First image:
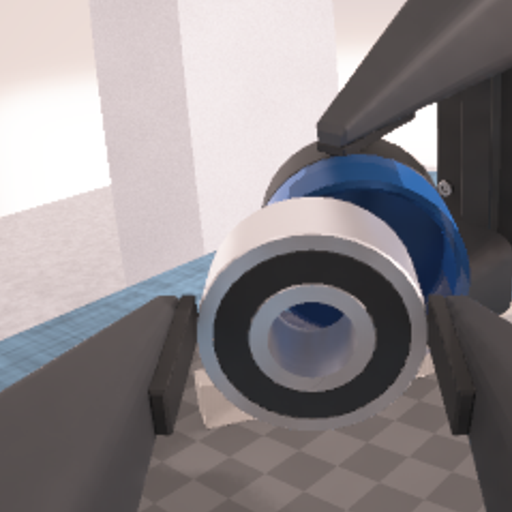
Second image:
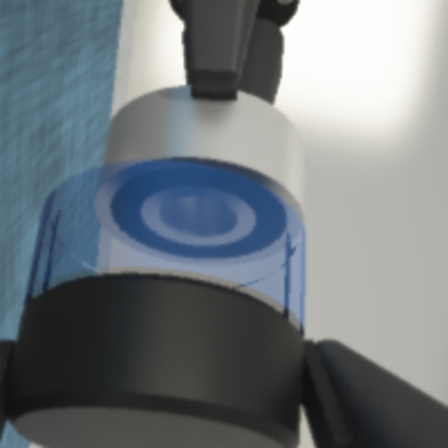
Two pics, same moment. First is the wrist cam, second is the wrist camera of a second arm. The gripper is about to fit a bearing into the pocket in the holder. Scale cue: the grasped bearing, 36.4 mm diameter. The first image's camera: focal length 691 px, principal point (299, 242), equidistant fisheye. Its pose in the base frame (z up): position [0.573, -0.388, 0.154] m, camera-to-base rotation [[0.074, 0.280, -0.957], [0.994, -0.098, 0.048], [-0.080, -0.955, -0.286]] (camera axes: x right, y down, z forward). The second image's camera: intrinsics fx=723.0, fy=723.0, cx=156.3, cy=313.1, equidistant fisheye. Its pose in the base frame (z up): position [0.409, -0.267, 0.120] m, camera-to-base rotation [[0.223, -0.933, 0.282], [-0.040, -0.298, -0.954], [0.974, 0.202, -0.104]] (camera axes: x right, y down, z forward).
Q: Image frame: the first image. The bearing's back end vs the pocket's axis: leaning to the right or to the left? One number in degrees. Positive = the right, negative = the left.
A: 0

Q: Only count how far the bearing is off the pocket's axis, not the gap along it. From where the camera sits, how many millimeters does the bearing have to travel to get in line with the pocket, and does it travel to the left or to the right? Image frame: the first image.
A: 8.9 mm, to the right

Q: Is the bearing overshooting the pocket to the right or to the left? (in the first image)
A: left

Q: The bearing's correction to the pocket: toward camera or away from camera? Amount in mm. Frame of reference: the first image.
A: Away from camera, 3.6 mm.

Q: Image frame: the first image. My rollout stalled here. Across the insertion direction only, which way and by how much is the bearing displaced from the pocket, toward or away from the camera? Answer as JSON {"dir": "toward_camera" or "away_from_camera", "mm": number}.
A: {"dir": "toward_camera", "mm": 3.6}
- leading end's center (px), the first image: (312, 295)
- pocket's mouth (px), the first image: (360, 286)
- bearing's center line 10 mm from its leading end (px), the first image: (312, 324)
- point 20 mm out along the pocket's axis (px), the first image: (368, 342)
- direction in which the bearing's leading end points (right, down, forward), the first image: [0.01, -0.40, 0.92]
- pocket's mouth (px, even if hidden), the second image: (172, 236)
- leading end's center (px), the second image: (198, 217)
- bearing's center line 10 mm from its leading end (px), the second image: (202, 170)
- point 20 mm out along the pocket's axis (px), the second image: (184, 135)
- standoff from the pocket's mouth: 9.1 mm
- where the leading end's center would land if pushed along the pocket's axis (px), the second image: (193, 264)
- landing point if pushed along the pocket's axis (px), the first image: (312, 272)

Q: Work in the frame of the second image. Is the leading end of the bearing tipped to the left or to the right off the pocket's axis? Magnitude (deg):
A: 0 degrees
